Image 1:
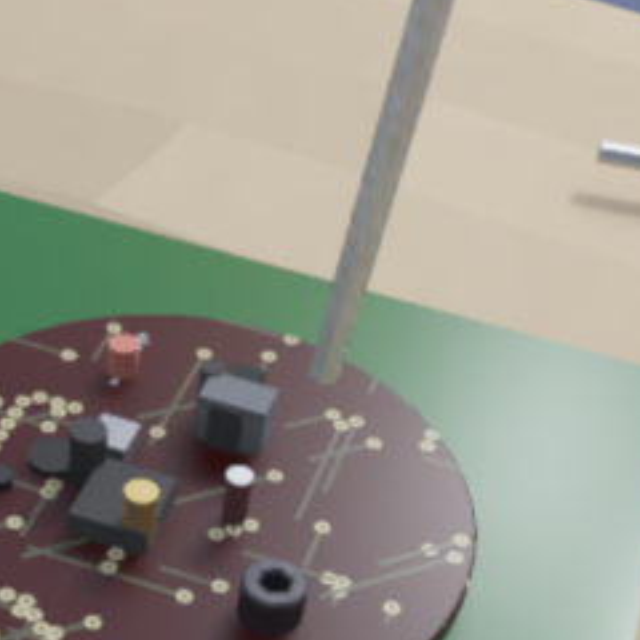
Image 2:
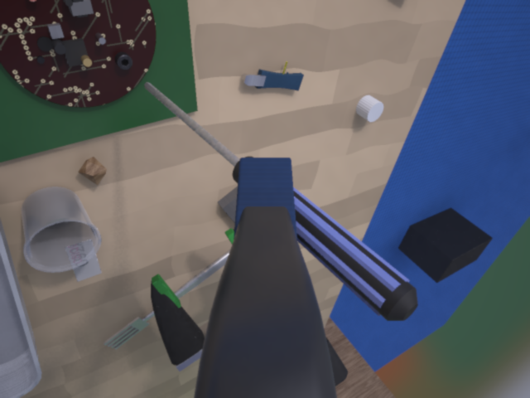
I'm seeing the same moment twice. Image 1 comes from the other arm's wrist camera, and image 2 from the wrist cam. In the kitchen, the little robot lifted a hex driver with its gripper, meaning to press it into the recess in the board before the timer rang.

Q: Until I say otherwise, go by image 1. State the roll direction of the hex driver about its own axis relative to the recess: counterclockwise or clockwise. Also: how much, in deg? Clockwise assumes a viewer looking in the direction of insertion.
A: Hard to tell from this view: probably between 12.0 deg clockwise and 18.0 deg counterclockwise. I'd look again from closer, or from another side.

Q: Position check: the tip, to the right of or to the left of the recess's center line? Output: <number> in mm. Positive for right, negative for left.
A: 1

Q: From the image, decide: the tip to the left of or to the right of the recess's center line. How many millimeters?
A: 1 mm right

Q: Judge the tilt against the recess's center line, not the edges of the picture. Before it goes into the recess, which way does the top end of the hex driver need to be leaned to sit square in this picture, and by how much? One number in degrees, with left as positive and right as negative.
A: 5.1°
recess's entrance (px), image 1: [275, 580]
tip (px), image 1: [323, 375]
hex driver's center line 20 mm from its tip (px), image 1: [376, 194]
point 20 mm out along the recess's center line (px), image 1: [299, 442]
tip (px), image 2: [147, 85]
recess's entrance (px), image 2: [125, 62]
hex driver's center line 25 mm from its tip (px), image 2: [171, 106]
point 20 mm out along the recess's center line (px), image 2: [138, 78]
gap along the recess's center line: 29 mm
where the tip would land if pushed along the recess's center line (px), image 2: [127, 62]
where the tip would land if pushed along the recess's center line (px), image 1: [285, 583]
